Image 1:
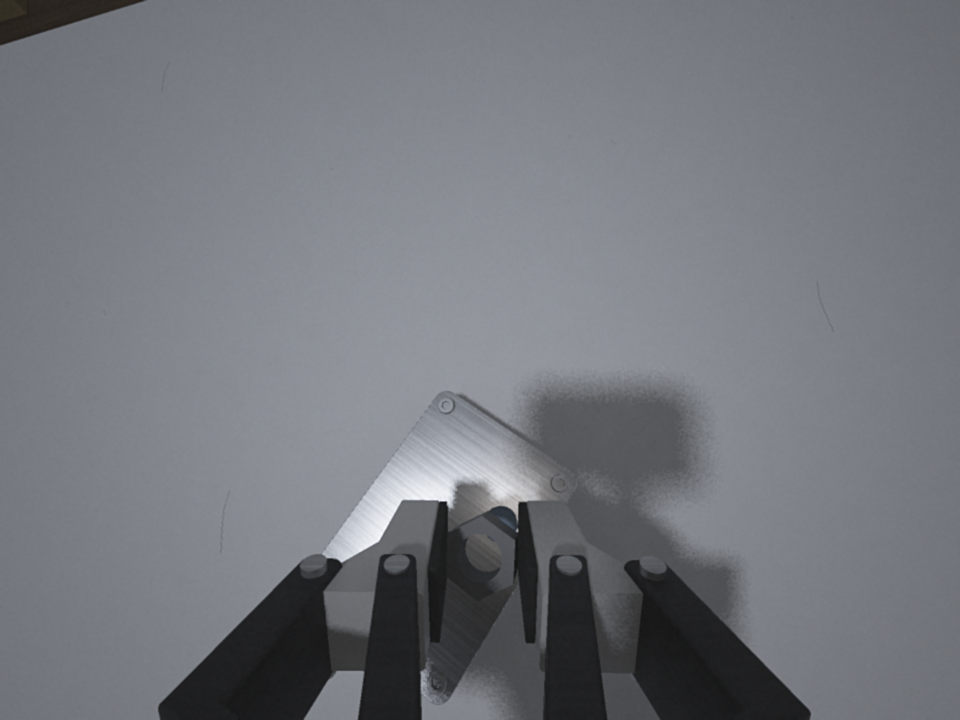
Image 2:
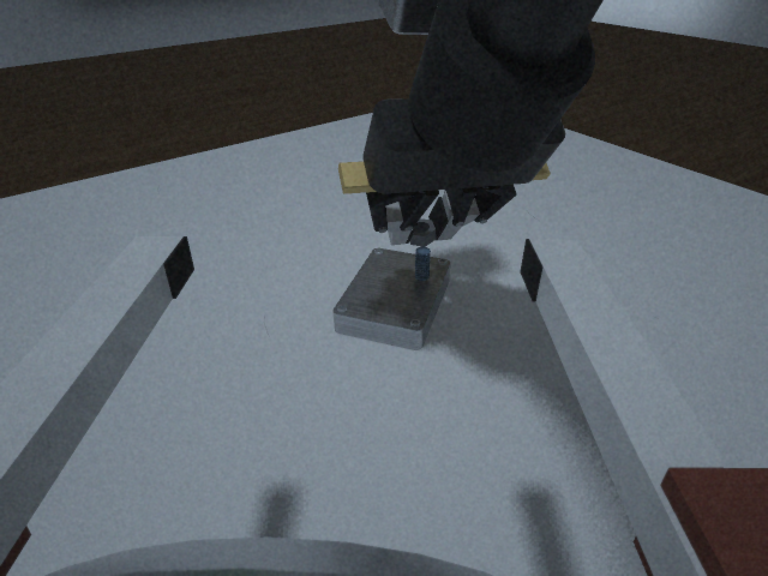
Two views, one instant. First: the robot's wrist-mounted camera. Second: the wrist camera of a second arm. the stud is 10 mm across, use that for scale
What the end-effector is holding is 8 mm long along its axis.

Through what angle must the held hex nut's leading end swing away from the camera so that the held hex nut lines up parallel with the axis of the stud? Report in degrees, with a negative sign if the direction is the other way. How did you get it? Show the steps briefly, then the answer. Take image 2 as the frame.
Leading end at (421, 237)
10 mm back along its center line: (420, 225)
If it were straight, that would be at (421, 223)
The difference has a component of 1.3 px towards the camera
At about 0.81 px/mm, that's 1.3 / 0.81 = 1.6 mm
Its back end leans asin(1.6 / 10) = 9° that way, so its leading end points away from the camera
Answer: -9
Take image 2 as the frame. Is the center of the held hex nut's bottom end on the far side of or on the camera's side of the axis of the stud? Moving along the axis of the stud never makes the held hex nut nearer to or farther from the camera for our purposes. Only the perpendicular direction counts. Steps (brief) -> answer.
Leading end at (421, 237), stud at (423, 250)
Gap along the axis ≈ 12.7 mm
Pushed straight on, it lands at (420, 255)
Its miss has a component of 5.0 px towards the camera
Scale that way ≈ 0.84 px/mm
Offset = 5.0 / 0.84 = 6.0 mm
Answer: camera's side
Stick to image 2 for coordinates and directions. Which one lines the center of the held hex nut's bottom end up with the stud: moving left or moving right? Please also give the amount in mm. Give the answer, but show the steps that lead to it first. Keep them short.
Leading end at (421, 237), stud at (423, 250)
Gap along the axis ≈ 12.7 mm
Pushed straight on, it lands at (420, 255)
Its miss has a component of 1.9 px left
Scale that way ≈ 1.57 px/mm
Offset = 1.9 / 1.57 = 1.2 mm
Answer: right, 1.2 mm
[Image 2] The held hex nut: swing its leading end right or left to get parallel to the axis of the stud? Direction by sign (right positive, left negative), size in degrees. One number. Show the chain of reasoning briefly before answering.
Leading end at (421, 237)
10 mm back along its center line: (420, 225)
If it were straight, that would be at (421, 223)
The difference has a component of 1.1 px left
At about 1.65 px/mm, that's 1.1 / 1.65 = 0.7 mm
Its back end leans asin(0.7 / 10) = 4° that way, so its leading end points right
Answer: -4
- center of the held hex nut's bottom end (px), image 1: (486, 549)
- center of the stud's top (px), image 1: (500, 524)
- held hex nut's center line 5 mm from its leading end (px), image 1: (482, 554)
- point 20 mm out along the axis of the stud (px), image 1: (497, 528)
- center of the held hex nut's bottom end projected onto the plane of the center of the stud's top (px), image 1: (488, 544)
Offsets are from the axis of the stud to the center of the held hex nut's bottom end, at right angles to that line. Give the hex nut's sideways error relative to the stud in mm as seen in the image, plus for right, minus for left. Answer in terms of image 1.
-3.2 mm
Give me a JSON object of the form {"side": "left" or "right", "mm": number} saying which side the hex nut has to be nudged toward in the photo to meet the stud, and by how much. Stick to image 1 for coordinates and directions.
{"side": "right", "mm": 3.2}
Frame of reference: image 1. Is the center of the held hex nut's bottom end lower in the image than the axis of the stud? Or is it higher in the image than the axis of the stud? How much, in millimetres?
lower, 5.1 mm
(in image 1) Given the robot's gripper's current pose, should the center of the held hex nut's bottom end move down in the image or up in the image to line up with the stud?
up
